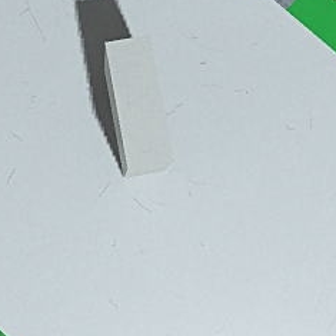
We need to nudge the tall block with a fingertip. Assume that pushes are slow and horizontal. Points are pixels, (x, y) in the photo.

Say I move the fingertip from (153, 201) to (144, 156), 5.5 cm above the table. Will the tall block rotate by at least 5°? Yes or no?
No

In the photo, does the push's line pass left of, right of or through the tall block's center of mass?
Through it
